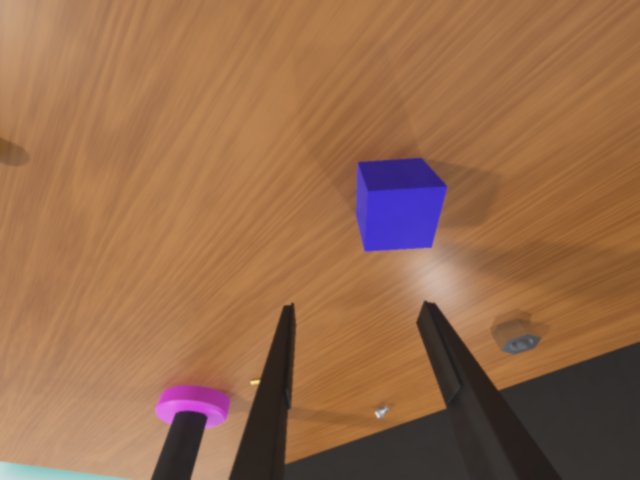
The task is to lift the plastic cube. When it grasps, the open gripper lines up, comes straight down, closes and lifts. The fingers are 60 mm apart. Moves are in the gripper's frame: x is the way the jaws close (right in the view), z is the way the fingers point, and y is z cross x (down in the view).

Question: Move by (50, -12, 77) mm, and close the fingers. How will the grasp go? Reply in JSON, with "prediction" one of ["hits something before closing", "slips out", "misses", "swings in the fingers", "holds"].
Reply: {"prediction": "hits something before closing"}
